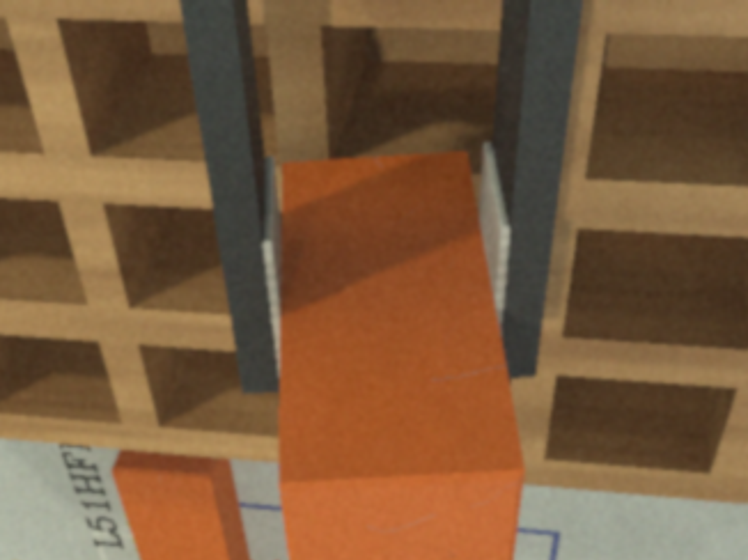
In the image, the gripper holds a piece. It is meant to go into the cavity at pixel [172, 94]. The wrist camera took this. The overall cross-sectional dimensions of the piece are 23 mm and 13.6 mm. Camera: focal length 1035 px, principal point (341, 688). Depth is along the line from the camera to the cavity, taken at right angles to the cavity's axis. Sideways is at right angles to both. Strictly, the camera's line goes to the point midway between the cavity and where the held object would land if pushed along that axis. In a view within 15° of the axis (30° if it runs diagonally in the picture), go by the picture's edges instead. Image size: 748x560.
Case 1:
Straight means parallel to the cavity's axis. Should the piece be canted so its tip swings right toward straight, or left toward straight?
Right
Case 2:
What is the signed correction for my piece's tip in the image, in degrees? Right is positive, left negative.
10°
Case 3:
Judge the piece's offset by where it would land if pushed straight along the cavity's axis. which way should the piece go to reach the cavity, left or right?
left
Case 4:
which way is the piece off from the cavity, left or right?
right
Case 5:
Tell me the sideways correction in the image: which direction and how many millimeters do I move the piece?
Left, 28.7 mm
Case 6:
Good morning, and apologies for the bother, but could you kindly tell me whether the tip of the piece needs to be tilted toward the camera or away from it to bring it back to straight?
Toward
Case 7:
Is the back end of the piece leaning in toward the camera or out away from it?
toward
